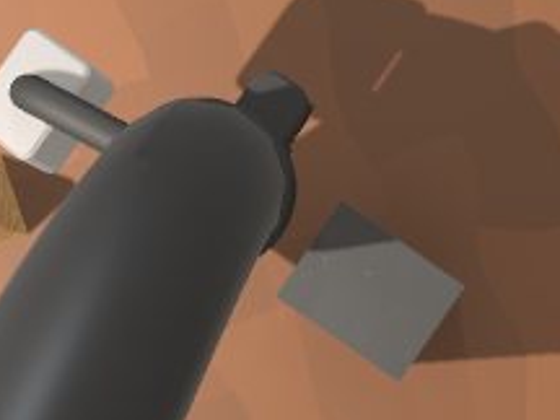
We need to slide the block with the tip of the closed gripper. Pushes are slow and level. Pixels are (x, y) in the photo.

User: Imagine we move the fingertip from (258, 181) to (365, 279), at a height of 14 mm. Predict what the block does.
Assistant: It slides along with almost no turn.
